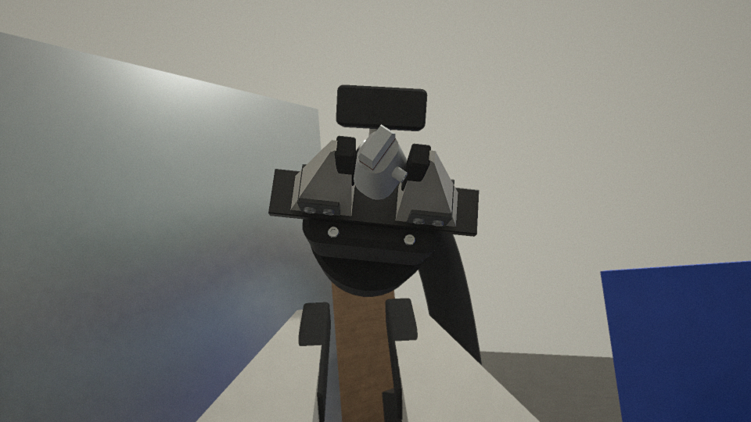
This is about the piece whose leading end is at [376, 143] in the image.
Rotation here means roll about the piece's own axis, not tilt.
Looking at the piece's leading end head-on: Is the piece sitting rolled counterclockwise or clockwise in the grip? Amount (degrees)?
29° clockwise

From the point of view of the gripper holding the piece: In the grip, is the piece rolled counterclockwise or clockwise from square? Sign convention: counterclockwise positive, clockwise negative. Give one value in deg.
+29

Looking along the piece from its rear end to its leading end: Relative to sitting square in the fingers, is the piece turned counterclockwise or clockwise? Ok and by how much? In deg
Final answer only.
29° counterclockwise

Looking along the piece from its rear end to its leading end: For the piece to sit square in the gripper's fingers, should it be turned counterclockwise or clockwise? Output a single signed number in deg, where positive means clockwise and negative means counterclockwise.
+29
